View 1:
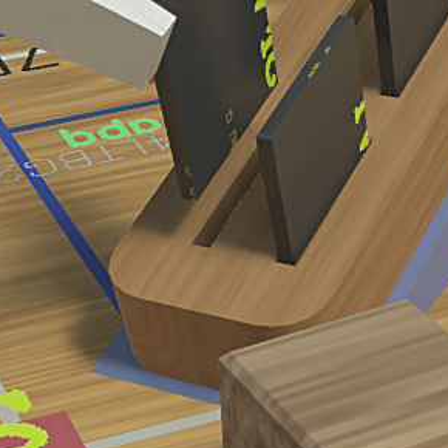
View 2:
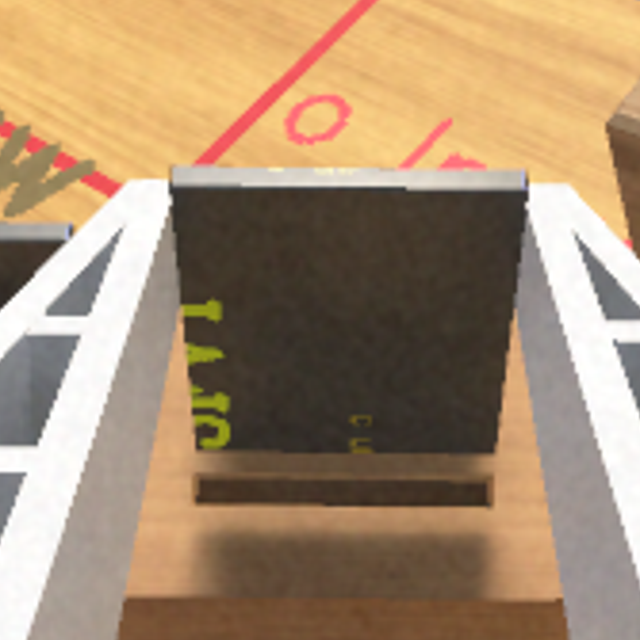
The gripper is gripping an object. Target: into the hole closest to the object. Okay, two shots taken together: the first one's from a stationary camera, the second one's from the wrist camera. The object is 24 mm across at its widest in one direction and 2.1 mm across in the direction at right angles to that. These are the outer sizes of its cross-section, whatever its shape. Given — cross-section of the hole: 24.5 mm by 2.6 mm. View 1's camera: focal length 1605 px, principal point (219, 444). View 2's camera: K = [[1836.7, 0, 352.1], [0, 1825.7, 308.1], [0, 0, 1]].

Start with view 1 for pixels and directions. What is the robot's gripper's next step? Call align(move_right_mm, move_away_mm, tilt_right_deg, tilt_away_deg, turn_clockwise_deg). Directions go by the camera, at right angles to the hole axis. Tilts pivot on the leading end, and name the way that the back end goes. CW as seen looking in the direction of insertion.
align(0.1, 0.2, 0, 0, 0)

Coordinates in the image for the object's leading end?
(231, 140)

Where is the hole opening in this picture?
(241, 181)

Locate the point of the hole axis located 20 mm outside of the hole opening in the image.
(216, 54)

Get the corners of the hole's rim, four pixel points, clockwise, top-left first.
(271, 121), (289, 124), (209, 245), (190, 241)

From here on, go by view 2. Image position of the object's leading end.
(346, 443)

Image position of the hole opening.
(342, 490)

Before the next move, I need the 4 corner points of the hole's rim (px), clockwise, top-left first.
(197, 475), (488, 478), (490, 505), (195, 501)

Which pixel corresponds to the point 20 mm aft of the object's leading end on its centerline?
(347, 289)

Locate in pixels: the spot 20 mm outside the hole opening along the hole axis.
(344, 347)

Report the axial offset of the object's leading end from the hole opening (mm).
7.0

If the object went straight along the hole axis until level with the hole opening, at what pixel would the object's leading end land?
(345, 490)

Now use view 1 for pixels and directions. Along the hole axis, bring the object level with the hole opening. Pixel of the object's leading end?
(240, 182)

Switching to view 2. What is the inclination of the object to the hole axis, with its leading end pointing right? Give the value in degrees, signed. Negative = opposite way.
0
